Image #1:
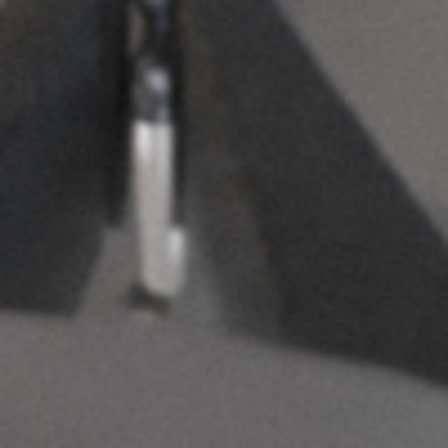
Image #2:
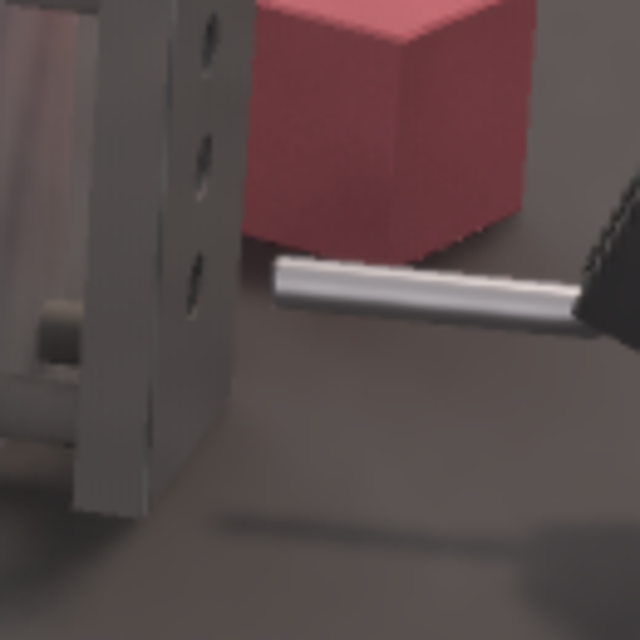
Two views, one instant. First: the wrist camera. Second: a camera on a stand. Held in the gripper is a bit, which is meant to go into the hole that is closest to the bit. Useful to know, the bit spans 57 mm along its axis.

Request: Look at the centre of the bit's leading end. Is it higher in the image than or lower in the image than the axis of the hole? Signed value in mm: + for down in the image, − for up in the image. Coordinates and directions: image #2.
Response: -1
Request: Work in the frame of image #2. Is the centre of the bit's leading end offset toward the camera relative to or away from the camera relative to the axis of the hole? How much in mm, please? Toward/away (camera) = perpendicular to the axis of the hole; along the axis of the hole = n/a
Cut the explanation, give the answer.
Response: Toward, 2 mm
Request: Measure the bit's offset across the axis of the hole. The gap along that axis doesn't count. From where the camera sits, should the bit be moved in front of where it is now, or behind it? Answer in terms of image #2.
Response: behind
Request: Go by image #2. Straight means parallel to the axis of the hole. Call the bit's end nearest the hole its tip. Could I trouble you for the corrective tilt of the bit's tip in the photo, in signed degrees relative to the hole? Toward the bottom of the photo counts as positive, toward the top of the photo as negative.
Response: -2°
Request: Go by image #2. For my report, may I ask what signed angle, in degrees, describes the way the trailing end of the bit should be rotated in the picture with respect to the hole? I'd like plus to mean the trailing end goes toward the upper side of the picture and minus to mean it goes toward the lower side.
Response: -2°
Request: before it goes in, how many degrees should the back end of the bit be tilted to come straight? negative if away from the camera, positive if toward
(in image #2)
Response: +6°
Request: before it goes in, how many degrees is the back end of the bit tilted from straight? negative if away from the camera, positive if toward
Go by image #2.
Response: -6°
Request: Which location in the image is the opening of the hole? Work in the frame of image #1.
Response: (146, 298)
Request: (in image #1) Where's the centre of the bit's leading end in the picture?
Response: (165, 278)
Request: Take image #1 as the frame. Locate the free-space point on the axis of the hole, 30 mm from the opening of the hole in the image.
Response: (169, 103)
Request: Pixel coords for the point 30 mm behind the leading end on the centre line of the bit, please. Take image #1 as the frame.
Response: (154, 70)
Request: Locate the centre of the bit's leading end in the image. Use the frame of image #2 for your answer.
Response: (272, 281)
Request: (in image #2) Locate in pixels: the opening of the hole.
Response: (196, 286)
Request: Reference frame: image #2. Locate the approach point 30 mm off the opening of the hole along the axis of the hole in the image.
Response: (576, 338)
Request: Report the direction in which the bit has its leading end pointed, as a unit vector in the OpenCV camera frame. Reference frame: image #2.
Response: [-0.99, -0.10, 0.04]
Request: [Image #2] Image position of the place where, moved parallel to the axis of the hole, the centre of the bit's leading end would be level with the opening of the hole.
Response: (193, 270)
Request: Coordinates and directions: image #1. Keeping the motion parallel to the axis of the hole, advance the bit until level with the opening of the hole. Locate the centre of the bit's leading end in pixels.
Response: (160, 314)
